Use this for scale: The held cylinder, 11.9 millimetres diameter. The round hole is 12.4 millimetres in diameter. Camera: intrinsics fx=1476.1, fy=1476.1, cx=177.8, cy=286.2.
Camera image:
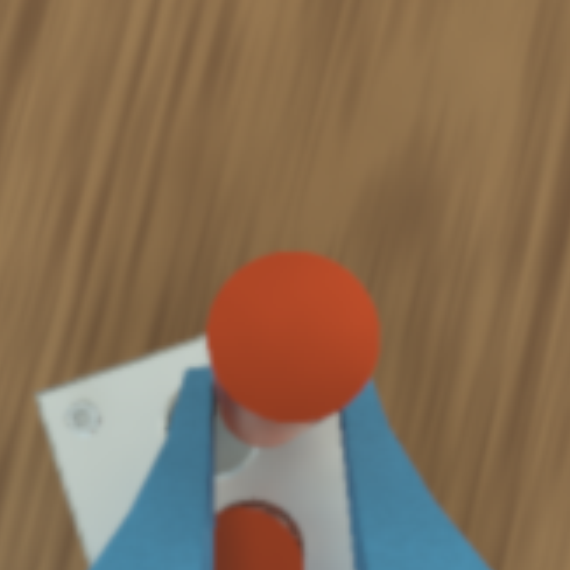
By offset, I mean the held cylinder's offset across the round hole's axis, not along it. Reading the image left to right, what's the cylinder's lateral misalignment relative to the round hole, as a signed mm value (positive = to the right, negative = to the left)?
+7.3 mm
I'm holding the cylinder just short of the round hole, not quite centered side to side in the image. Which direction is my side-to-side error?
Rightward.
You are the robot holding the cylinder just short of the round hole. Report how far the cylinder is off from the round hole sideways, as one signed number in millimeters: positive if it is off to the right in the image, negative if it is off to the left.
+7.3 mm
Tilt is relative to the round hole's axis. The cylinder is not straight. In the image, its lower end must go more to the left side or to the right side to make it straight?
right
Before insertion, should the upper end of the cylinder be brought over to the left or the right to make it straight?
left
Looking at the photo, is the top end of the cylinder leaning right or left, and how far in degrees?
Right, 2°
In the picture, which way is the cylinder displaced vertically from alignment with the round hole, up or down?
Up
